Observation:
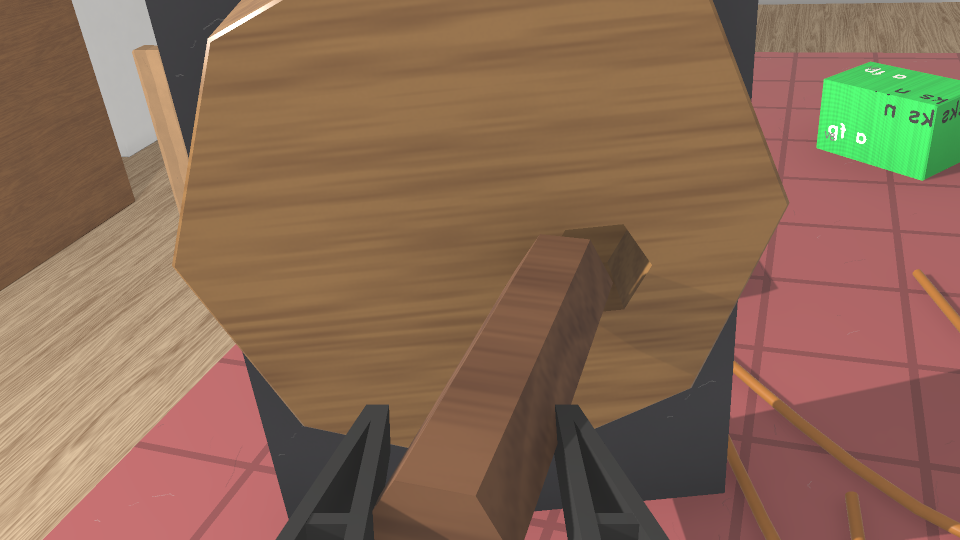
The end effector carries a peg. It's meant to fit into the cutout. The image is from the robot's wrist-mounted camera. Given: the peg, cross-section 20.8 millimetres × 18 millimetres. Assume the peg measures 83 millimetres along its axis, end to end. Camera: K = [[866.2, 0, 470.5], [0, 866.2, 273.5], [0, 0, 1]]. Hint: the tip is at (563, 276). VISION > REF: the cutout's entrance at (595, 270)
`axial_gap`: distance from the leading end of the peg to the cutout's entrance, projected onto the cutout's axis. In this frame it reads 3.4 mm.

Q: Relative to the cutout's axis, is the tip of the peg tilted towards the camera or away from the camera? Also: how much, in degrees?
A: 10.4 degrees away

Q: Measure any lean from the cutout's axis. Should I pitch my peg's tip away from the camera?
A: No.

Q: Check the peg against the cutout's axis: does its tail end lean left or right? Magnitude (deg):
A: 16.2 degrees left

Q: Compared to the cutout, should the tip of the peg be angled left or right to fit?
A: Left.

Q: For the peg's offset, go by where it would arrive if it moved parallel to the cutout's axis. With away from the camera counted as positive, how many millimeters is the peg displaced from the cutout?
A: -3 mm

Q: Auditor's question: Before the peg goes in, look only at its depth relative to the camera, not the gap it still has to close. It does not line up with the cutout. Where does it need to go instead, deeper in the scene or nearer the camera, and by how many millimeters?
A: Deeper in the scene, 3 mm

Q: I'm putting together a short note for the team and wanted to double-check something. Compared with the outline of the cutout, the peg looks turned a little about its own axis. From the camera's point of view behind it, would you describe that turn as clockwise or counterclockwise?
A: Clockwise

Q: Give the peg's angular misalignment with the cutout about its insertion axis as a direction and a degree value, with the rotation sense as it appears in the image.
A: clockwise 4.7 deg
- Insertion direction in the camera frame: [-0.04, -0.50, 0.87]
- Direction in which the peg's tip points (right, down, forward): [0.28, -0.40, 0.87]
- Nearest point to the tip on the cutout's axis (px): (598, 278)
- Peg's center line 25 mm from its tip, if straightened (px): (580, 344)
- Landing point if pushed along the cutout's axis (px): (561, 268)
